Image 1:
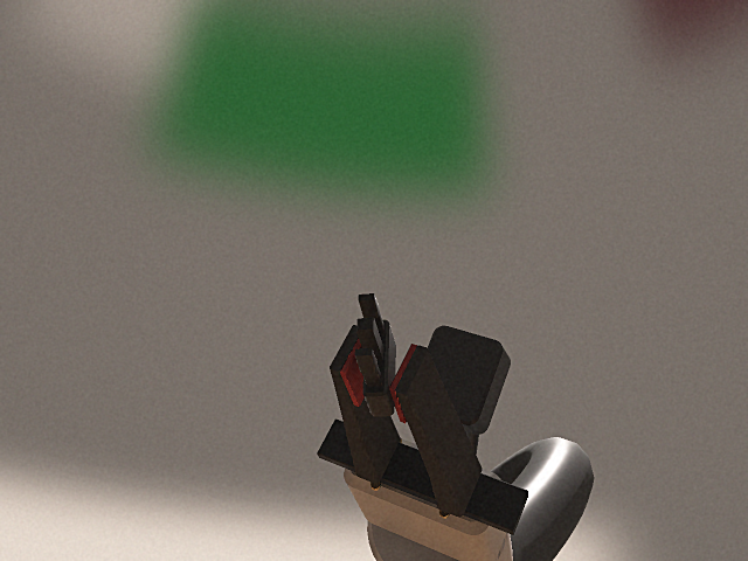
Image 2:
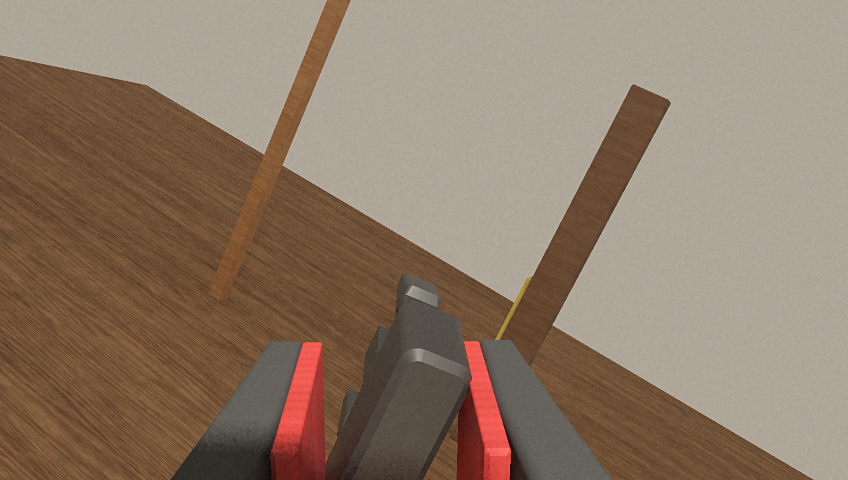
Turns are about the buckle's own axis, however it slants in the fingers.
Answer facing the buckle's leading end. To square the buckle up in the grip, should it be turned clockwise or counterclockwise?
clockwise
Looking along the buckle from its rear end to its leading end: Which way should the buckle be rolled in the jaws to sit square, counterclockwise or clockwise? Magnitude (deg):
counterclockwise, 24°
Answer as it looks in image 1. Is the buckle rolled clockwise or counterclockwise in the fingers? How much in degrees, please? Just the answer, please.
counterclockwise, 24°
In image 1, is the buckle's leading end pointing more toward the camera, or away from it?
toward
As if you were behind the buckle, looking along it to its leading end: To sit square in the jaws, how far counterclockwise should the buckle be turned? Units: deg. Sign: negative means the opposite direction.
24
